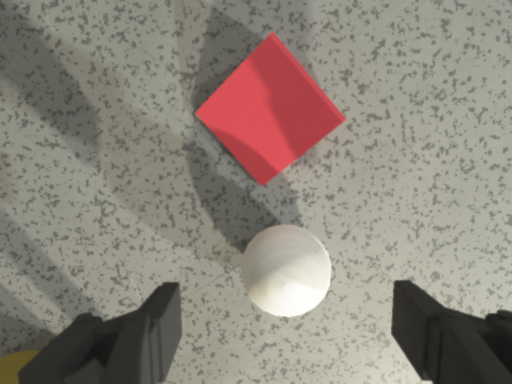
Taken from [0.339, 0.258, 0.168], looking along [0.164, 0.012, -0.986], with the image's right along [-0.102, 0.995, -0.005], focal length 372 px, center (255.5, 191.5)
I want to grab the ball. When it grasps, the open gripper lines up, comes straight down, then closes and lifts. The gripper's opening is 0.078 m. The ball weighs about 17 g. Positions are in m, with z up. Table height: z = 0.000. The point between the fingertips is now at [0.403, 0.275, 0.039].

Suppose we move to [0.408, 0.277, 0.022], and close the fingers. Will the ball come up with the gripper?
Yes

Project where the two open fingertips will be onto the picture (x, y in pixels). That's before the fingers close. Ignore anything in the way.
[191, 301] and [378, 300]

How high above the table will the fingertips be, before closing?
0.022 m
